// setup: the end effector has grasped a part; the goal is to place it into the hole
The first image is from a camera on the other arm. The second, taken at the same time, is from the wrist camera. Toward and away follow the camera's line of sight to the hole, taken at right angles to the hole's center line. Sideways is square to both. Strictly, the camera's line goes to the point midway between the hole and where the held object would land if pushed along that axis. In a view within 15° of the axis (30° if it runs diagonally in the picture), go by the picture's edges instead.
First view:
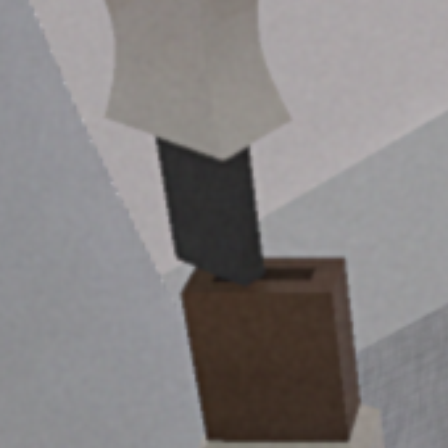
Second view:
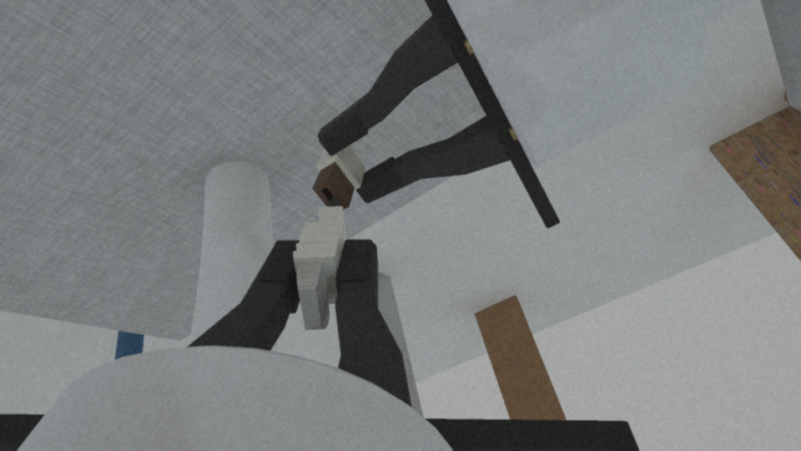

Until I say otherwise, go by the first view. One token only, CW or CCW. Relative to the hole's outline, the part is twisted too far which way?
CW
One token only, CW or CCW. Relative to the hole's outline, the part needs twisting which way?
CCW
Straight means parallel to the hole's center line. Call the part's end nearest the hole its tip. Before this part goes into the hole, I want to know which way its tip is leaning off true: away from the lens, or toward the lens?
Away from the lens
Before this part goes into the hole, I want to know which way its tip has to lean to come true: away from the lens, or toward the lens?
Toward the lens
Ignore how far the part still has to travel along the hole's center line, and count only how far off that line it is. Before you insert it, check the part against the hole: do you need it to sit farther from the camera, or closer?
Closer
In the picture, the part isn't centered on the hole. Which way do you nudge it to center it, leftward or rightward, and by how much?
Rightward, 3.6 mm
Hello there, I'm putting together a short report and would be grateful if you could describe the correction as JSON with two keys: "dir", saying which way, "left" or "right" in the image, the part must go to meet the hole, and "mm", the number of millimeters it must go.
{"dir": "right", "mm": 3.6}
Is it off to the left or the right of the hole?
left
